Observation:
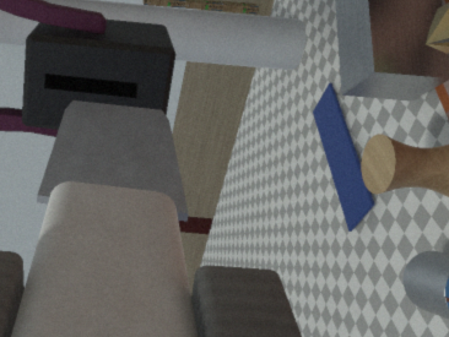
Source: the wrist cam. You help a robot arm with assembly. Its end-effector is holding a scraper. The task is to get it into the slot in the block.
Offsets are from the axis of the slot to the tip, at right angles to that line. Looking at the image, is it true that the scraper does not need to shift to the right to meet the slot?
Yes

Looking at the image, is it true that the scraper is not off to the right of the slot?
No

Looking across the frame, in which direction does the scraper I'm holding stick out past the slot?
To the right.

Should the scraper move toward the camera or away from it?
away

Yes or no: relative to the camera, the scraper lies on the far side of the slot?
No
